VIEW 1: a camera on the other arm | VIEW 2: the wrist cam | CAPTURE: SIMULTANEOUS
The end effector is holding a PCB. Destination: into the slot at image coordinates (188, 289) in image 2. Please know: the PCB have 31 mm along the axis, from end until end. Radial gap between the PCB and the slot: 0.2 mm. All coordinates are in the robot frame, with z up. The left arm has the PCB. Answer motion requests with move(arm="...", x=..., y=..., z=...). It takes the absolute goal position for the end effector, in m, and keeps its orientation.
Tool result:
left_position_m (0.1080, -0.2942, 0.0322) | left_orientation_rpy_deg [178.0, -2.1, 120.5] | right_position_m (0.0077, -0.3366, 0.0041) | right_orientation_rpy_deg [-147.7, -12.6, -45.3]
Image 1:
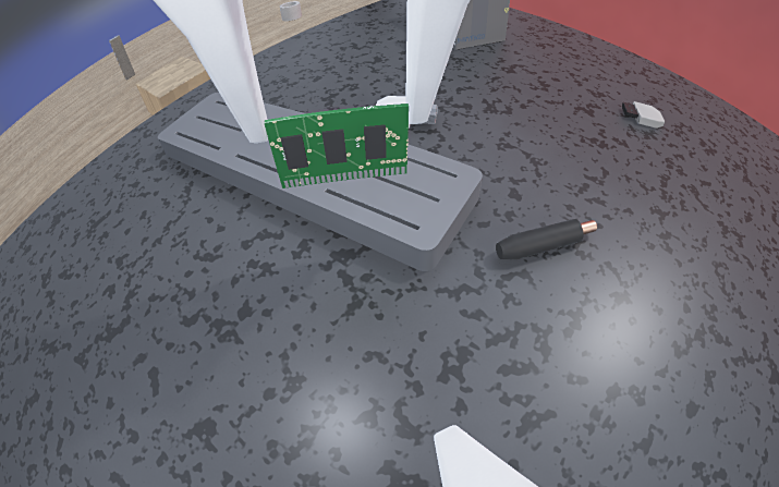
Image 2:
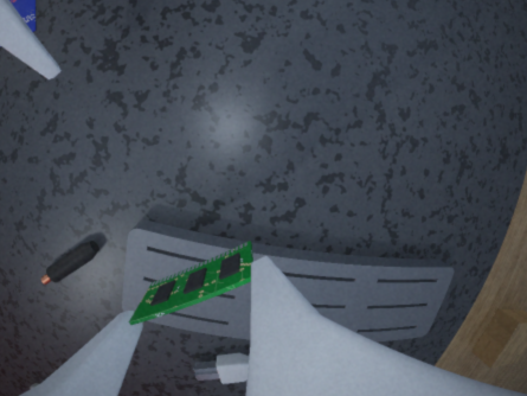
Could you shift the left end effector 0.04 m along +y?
move(arm="left", x=0.1080, y=-0.2542, z=0.0322)
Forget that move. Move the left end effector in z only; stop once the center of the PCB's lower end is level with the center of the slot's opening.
move(arm="left", x=0.1080, y=-0.2942, z=0.0097)
